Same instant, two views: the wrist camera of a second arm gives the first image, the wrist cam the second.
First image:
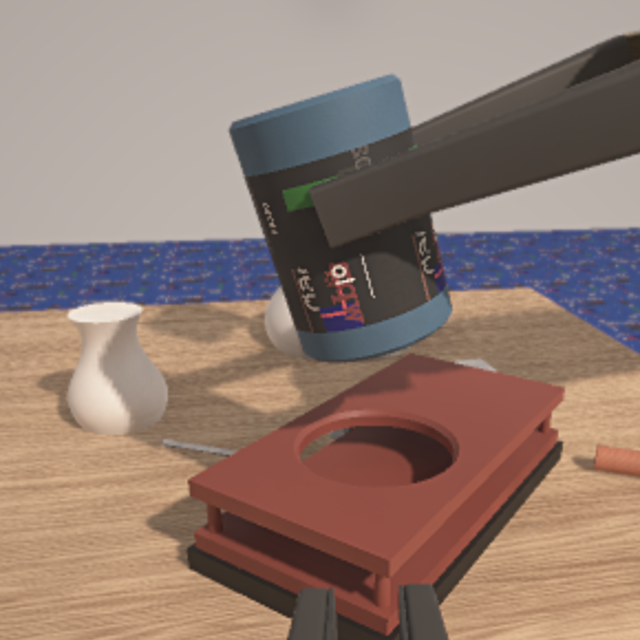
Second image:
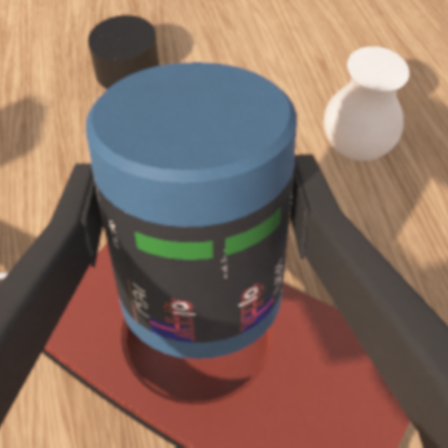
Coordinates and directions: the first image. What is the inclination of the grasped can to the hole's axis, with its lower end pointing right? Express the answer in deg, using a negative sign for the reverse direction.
16

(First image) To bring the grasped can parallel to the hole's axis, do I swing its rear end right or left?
Right
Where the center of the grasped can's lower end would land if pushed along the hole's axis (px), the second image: (203, 332)
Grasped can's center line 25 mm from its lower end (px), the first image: (359, 265)

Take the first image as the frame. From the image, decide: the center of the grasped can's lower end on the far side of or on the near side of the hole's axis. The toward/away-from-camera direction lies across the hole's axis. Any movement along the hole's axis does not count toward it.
Far side

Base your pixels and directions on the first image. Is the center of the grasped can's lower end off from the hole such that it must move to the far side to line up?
No
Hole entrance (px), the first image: (376, 444)

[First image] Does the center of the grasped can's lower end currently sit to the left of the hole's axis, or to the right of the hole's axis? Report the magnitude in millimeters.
0 mm
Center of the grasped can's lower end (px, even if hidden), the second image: (201, 295)
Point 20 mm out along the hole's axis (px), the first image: (377, 396)
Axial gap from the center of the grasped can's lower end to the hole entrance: 45 mm
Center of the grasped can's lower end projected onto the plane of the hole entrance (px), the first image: (376, 440)
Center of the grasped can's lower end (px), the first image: (377, 331)
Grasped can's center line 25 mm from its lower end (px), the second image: (198, 249)
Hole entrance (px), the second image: (196, 333)
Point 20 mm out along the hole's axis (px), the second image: (194, 318)
